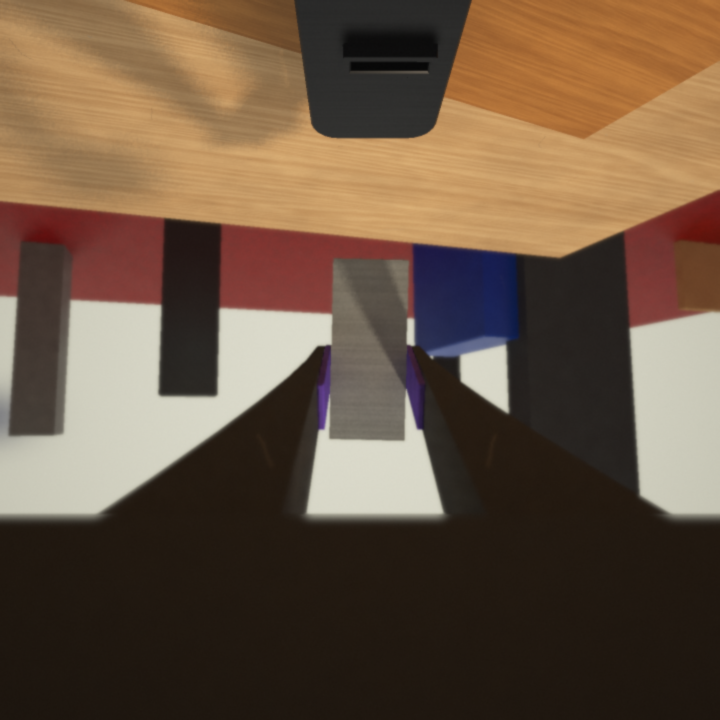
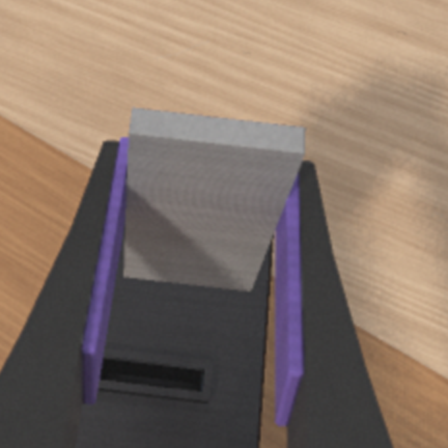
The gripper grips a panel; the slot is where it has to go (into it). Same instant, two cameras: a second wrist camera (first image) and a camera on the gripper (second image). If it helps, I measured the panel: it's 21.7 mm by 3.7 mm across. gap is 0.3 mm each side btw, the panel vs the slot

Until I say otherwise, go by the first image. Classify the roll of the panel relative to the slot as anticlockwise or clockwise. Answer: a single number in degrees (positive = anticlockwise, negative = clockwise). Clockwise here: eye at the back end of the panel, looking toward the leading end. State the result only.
1

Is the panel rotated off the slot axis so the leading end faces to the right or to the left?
right

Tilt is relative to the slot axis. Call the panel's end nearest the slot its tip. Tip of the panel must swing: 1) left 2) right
1

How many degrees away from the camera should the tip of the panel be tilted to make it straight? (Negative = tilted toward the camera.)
5°

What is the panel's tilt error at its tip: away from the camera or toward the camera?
The tip is off by 5° toward the camera.

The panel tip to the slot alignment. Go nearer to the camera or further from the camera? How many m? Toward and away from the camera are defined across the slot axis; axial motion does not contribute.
0.0087 m nearer

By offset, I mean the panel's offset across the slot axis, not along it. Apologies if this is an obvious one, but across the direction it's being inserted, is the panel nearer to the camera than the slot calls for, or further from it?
further
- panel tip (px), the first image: (370, 260)
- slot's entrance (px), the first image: (389, 67)
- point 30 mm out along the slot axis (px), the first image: (390, 168)
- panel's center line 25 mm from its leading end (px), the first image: (368, 345)
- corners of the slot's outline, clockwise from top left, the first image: (350, 62), (429, 62), (427, 72), (350, 72)
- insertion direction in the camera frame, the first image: [-0.01, -0.99, 0.11]
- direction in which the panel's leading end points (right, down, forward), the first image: [0.02, -1.00, 0.01]
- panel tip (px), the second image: (188, 274)
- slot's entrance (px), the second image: (151, 373)
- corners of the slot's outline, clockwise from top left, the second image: (102, 357), (202, 369), (200, 389), (99, 377)
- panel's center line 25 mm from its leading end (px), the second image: (200, 216)
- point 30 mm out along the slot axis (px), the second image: (150, 349)
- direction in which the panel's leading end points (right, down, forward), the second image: [-0.06, 0.52, 0.85]
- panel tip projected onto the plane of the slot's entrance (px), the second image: (180, 334)
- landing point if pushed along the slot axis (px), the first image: (369, 87)
